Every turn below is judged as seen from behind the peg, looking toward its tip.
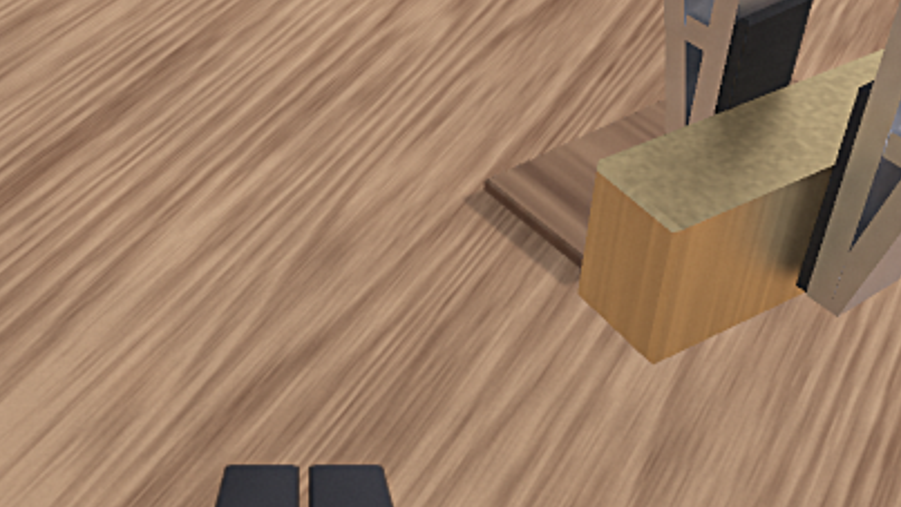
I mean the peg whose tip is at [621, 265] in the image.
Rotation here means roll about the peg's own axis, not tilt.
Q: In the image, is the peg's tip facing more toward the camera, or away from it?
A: toward
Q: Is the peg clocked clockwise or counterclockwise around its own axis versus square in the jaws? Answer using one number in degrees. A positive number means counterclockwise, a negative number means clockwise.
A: -1
